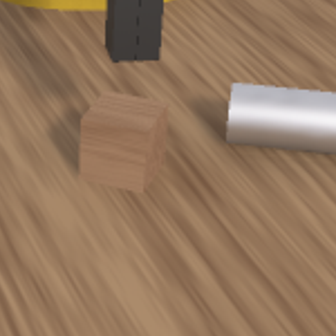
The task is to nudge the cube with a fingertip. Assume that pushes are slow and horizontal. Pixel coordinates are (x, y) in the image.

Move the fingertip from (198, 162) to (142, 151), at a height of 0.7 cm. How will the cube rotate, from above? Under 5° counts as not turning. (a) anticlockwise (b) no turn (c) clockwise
a
